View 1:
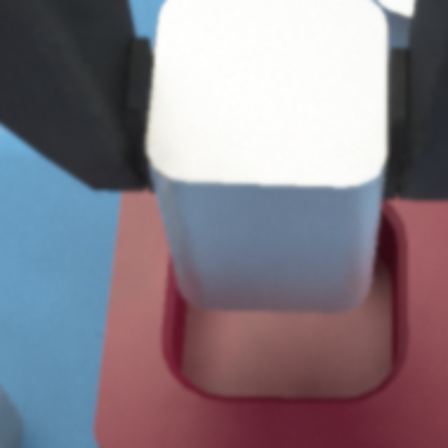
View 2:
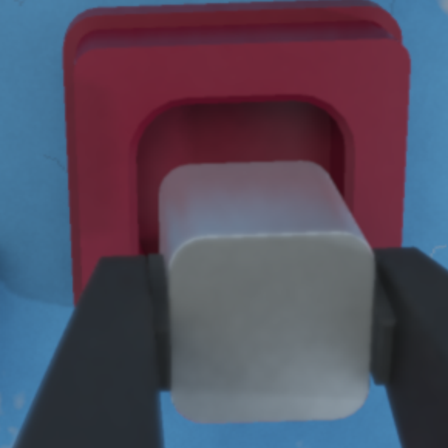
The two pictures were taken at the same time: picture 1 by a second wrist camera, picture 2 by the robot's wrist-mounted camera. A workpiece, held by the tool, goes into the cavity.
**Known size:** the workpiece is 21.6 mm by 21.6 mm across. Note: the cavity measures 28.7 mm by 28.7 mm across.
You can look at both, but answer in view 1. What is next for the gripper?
It's lined up and straight, so push it straight in.
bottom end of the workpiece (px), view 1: [277, 226]
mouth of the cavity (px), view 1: [288, 287]
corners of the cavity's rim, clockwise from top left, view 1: [184, 186], [398, 193], [400, 395], [165, 391]
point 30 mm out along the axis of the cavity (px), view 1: [284, 169]
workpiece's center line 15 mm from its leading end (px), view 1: [274, 159]
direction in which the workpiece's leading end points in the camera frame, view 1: [-0.08, 0.45, 0.89]
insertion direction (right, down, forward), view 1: [-0.08, 0.45, 0.89]
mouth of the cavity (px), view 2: [241, 206]
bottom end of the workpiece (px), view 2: [245, 245]
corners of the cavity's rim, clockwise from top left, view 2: [134, 107], [348, 100], [342, 300], [140, 306]
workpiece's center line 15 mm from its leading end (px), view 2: [257, 286]
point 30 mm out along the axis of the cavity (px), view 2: [264, 280]
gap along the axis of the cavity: 17.0 mm
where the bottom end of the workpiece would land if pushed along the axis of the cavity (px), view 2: [233, 206]
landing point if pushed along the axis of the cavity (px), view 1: [279, 286]
